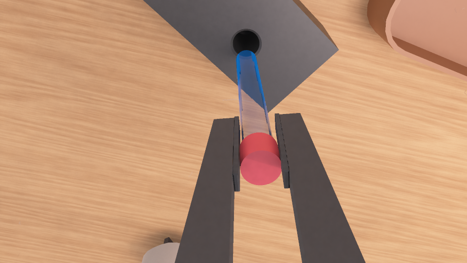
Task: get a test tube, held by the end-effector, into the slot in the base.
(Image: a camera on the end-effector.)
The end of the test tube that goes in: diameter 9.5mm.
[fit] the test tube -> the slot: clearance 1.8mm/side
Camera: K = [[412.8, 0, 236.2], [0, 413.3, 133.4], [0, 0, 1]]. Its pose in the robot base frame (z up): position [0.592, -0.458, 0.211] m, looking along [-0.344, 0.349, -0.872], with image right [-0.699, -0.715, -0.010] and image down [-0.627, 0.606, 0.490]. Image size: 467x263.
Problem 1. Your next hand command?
Tilt the test tube's back end 2° left, pivoting on its tip. Shift the test tube 3.5 mm closer to the camera. Then push it straight in.
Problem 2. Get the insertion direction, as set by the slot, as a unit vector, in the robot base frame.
[0.00, 0.00, -1.00]
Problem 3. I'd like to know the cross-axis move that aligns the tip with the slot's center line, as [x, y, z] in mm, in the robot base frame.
[2.5, -2.5, 0.0]
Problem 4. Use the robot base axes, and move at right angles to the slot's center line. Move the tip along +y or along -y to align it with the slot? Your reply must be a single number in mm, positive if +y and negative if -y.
-2.5
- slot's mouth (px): [246, 44]
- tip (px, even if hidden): [246, 59]
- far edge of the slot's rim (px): [246, 57]
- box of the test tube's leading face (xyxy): [237, 50, 255, 68]
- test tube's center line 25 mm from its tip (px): [248, 79]
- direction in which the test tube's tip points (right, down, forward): [-0.03, -0.48, 0.87]
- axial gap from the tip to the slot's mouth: 11.8 mm
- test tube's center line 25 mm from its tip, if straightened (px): [246, 79]
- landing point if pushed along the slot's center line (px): [245, 51]
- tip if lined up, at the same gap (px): [246, 52]
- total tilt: 2°
